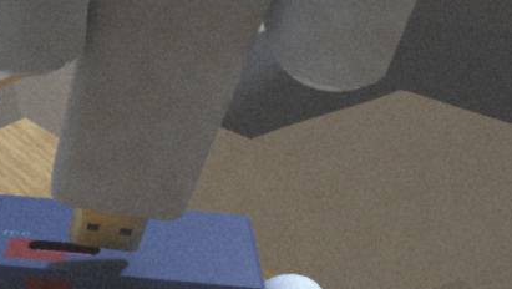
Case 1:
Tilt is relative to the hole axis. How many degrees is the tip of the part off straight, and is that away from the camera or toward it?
18°, away from the camera
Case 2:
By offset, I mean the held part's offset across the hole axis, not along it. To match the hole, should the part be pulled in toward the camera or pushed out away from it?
Pushed out
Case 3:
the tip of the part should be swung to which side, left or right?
right
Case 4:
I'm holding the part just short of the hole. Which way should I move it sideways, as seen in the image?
Left.
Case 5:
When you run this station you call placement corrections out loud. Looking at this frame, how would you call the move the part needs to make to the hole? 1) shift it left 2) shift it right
1
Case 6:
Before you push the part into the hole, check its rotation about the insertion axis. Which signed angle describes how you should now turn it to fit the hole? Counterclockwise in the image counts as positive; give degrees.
-7°
